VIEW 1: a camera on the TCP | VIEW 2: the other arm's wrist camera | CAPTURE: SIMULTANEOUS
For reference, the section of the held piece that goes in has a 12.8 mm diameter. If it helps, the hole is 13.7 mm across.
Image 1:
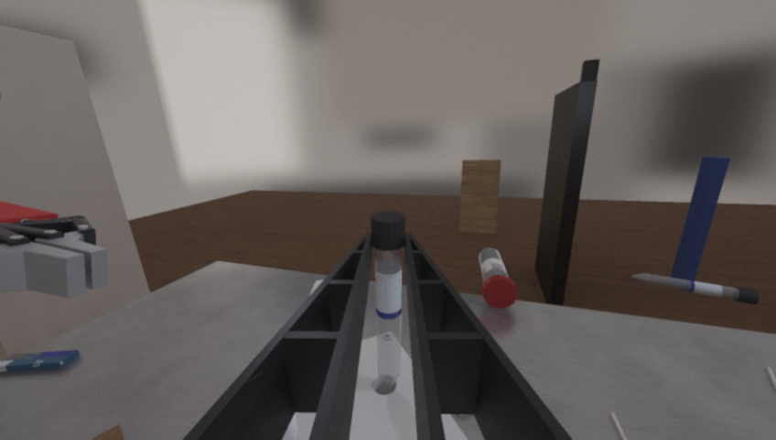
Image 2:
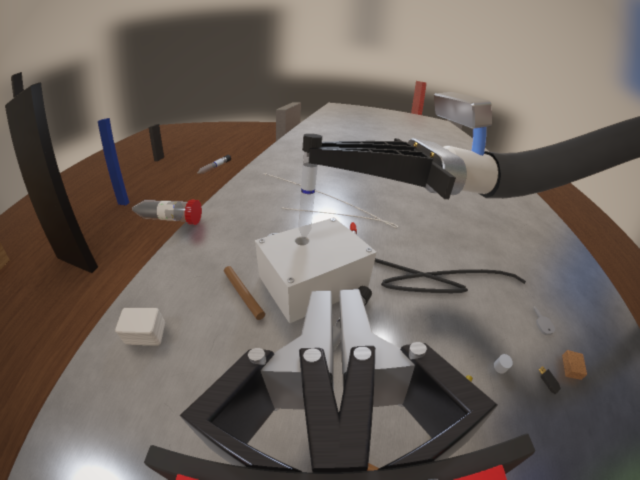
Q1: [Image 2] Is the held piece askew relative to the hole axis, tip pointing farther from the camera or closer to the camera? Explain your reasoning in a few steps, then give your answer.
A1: Tip at (304, 238)
50 mm back along its center line: (307, 191)
If it were straight, that would be at (305, 192)
The difference has a component of 0.8 px farther from the camera
At about 0.49 px/mm, that's 0.8 / 0.49 = 1.6 mm
Its top leans asin(1.6 / 50) = 2° that way, so its tip points closer to the camera
=> Closer
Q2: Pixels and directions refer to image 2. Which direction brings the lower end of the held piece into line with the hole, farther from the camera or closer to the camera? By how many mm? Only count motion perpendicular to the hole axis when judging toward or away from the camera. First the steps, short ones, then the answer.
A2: Image 2: tip at (304, 238), hole at (302, 240)
Image 1: tip at (389, 385), hole at (384, 383)
Let g be the gap along the axis, d the offset away from image 2's camera, and s the offset to the right in image 2
s ≈ 1.9 mm
In image 2 it looks 2.8 mm out along the axis: 0.81 g + 0.59 d = 2.8
In image 1 it looks 2.8 mm across the axis (right is positive): 0.99 d - 0.16 s = 2.8
Solving: g = 1.2 mm, d = 3.1 mm
=> Closer, 3.1 mm
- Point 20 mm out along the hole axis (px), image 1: (383, 355)
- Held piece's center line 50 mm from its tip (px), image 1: (388, 312)
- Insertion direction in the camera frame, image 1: [0.04, 0.96, 0.28]
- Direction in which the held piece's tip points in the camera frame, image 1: [0.01, 0.94, 0.33]
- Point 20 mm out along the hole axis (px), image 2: (302, 223)
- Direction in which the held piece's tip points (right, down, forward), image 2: [-0.10, 0.82, 0.56]
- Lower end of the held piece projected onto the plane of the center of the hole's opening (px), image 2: (303, 239)
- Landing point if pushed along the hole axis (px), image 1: (389, 386)
